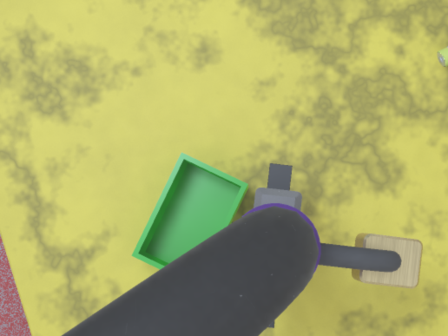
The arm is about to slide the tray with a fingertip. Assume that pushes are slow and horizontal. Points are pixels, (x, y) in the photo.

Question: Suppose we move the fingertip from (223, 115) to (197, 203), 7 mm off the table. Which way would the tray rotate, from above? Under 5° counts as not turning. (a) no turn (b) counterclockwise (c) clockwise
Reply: a
